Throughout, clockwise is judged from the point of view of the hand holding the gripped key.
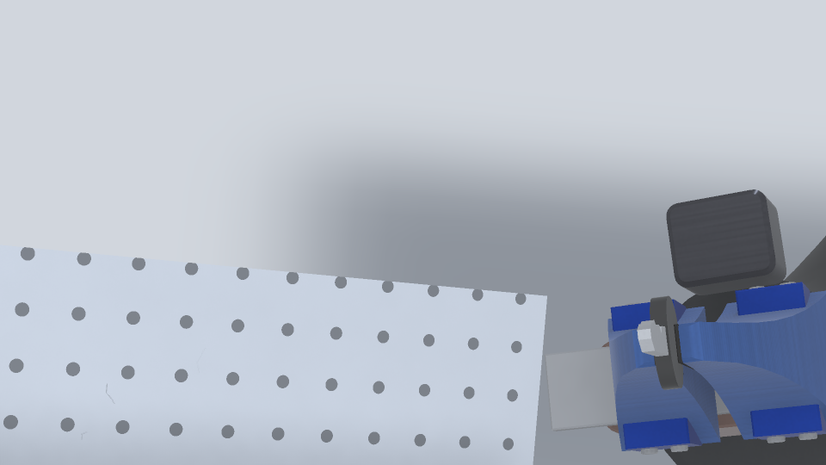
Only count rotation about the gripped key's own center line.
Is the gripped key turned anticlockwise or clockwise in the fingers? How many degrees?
0 degrees
